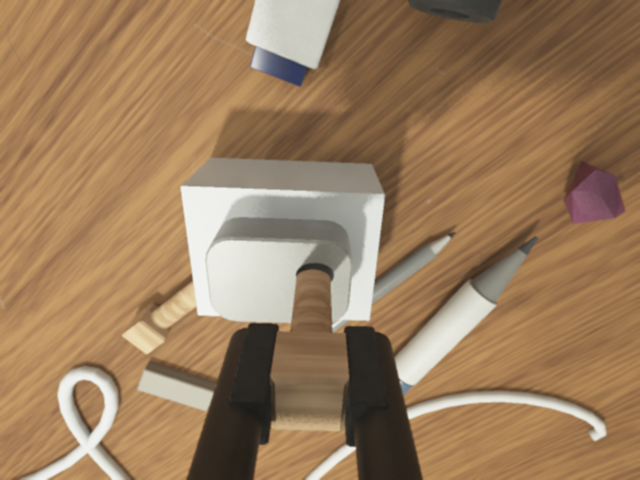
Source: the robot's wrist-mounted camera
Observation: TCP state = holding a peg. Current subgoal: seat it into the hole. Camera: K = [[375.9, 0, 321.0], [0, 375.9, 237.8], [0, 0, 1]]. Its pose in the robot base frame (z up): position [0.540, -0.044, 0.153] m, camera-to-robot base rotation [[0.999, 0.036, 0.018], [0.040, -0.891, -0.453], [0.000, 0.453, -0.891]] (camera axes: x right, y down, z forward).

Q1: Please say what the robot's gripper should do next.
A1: It's lined up and straight, so guide it straight in.
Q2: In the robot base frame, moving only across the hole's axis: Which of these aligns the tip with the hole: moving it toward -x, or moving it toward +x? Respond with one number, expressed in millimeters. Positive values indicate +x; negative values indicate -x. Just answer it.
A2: +1
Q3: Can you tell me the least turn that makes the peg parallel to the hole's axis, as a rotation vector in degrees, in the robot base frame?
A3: [0, 0, 0]
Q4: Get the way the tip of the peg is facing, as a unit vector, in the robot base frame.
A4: [0.00, 0.00, -1.00]
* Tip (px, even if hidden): [313, 278]
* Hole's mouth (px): [315, 275]
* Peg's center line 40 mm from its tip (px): [309, 377]
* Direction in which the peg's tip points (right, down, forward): [0.00, -0.45, 0.89]
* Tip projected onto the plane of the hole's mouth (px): [313, 274]
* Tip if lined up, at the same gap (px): [314, 279]
